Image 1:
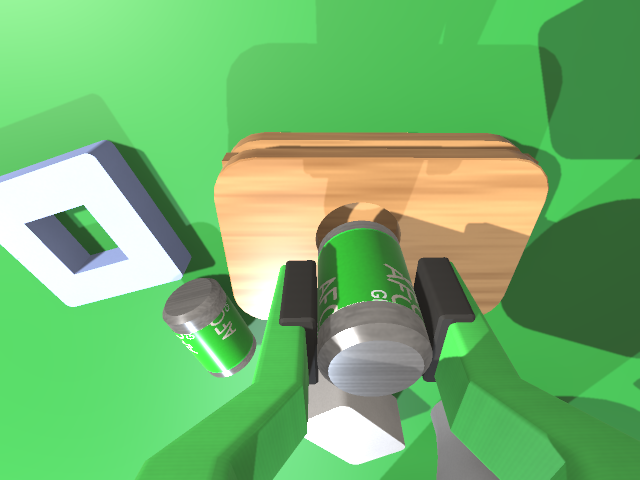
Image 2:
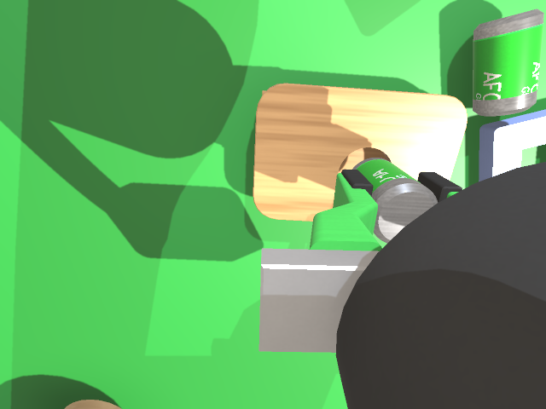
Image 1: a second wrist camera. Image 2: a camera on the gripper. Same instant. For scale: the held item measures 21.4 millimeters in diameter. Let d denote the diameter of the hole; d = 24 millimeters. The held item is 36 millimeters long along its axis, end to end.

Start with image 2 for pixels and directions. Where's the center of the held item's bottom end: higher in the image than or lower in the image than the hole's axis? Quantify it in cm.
lower, 0.10 cm
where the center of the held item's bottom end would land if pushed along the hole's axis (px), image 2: (366, 176)
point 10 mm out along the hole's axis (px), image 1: (361, 262)
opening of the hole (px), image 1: (358, 239)
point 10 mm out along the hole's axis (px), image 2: (372, 182)
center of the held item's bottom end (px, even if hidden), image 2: (370, 181)
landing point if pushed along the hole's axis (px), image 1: (356, 236)
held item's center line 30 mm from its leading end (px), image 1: (372, 344)
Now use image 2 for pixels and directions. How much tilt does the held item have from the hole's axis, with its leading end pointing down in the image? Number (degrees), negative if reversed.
0
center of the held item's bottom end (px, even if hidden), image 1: (358, 250)
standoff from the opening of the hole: 0.62 cm
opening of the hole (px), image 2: (365, 174)
